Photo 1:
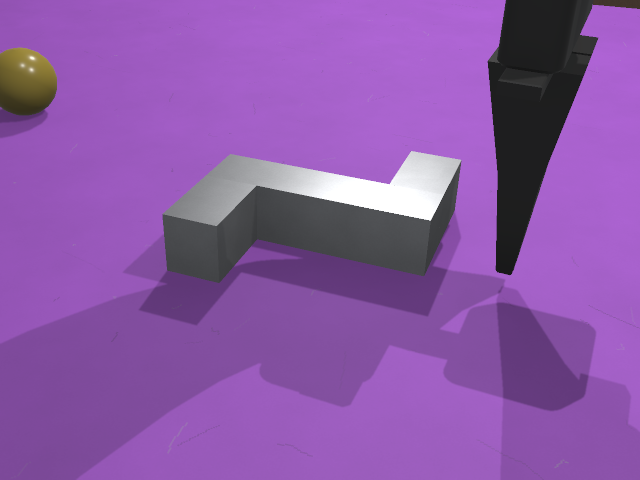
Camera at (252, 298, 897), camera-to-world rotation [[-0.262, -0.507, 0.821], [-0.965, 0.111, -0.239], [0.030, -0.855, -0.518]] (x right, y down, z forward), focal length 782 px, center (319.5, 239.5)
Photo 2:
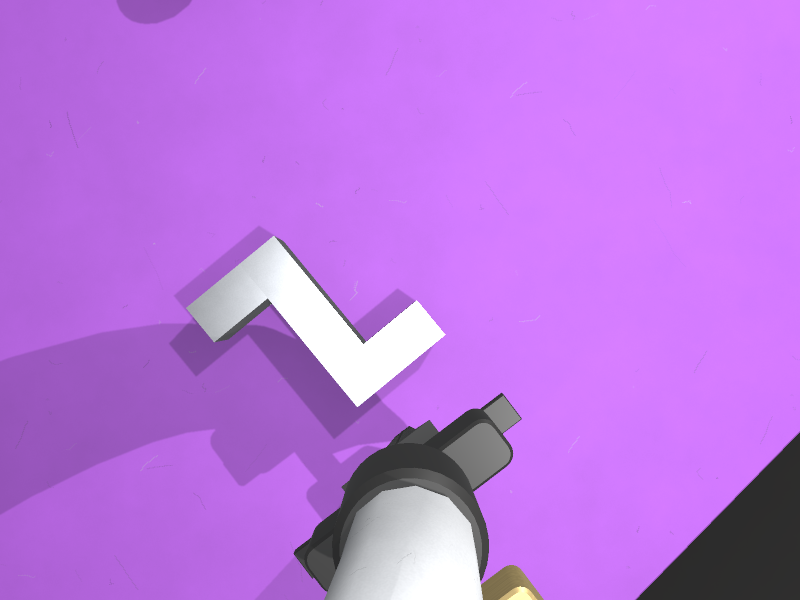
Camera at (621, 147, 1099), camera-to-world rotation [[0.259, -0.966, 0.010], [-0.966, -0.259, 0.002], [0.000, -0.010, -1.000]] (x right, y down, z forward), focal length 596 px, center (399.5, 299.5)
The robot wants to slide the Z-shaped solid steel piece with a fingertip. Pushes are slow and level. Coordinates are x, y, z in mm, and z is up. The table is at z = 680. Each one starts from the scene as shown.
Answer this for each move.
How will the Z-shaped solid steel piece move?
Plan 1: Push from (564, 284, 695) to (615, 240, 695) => It slides, and turns clockwise by about 25° (seen from above).
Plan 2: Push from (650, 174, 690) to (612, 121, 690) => It slides, and turns clockwise by about 15° (seen from above).
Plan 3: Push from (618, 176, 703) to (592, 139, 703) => It slides, and turns clockwise by about 10° (seen from above).
